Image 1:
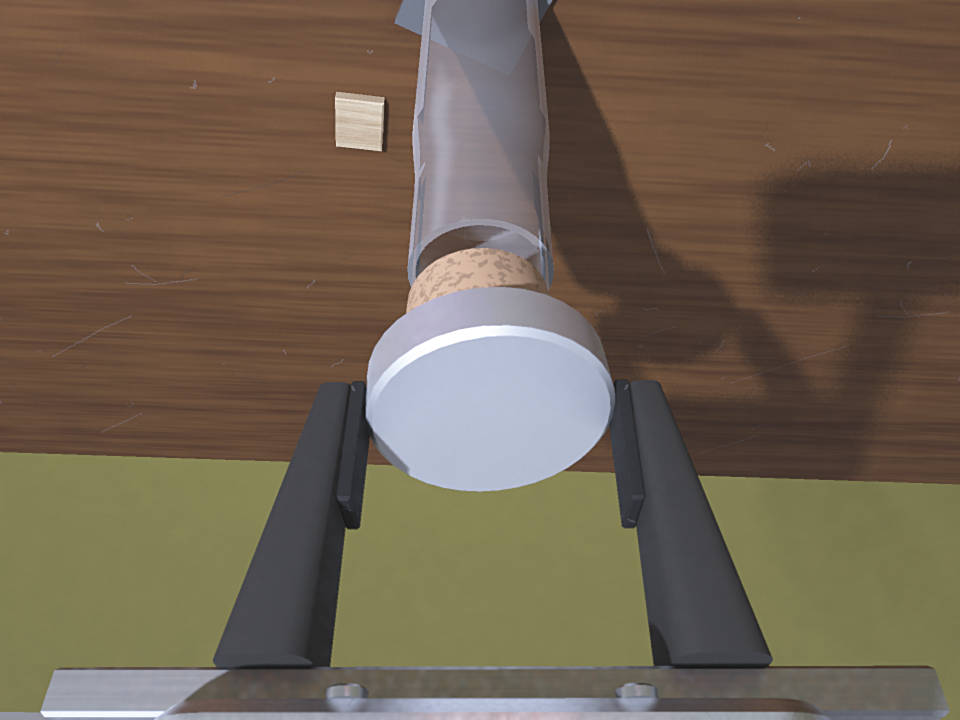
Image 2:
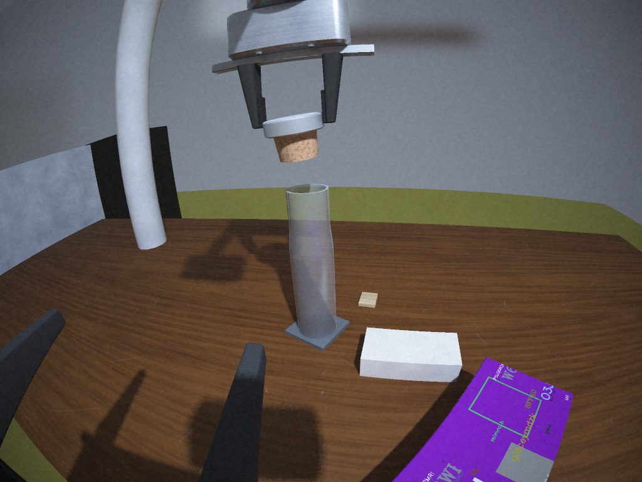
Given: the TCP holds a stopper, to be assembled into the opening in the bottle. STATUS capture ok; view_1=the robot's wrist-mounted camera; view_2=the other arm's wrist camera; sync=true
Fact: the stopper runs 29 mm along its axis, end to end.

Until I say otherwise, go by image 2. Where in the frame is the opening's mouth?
(306, 188)
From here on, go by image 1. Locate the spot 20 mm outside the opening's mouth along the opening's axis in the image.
(480, 341)
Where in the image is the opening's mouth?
(480, 274)
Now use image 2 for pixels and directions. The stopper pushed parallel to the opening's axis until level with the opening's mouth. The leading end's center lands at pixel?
(302, 194)
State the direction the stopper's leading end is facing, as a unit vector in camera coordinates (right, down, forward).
[0.15, 0.87, 0.46]
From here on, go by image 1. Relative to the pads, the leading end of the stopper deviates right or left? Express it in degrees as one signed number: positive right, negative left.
-4.8
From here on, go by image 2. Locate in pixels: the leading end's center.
(299, 157)
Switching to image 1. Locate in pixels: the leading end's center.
(478, 304)
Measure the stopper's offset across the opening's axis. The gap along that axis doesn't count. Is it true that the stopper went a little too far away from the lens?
No
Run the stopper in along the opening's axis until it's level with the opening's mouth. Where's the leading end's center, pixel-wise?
(478, 212)
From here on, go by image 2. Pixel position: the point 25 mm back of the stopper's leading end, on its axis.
(292, 122)
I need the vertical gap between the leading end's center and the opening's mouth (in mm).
26.5 mm
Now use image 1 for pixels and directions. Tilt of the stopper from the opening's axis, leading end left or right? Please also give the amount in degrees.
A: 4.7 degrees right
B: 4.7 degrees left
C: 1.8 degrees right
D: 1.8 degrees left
B
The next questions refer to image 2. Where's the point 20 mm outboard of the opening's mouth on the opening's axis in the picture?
(305, 162)
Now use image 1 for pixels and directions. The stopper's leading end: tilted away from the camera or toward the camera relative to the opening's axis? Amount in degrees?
away, 5.7 degrees
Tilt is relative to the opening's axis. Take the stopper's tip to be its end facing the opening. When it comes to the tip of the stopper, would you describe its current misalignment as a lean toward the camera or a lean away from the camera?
Away
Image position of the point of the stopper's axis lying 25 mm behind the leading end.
(490, 403)
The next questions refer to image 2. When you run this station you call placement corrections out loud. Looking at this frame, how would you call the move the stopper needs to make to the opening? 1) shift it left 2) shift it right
2
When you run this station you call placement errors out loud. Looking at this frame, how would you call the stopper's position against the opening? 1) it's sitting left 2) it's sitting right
1
